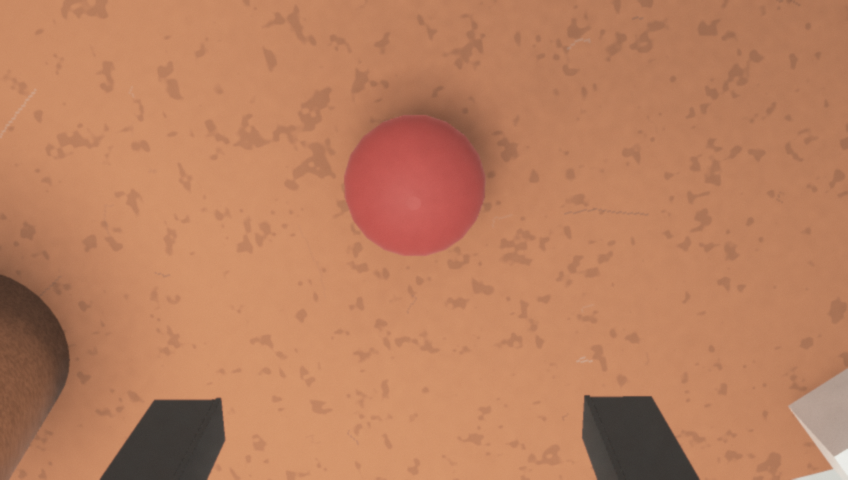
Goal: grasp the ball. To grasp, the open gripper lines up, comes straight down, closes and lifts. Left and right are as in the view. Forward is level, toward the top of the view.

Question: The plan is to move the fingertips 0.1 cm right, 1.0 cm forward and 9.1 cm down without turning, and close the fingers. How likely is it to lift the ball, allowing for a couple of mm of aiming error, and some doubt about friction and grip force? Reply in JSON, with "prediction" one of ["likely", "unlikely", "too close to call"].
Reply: {"prediction": "too close to call"}

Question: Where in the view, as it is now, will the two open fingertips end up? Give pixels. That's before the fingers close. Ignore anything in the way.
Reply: [298, 238] and [528, 236]

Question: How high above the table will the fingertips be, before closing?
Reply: 2.5 cm

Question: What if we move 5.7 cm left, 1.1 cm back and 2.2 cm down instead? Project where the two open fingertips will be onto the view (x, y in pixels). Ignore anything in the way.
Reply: [4, 408] and [313, 406]
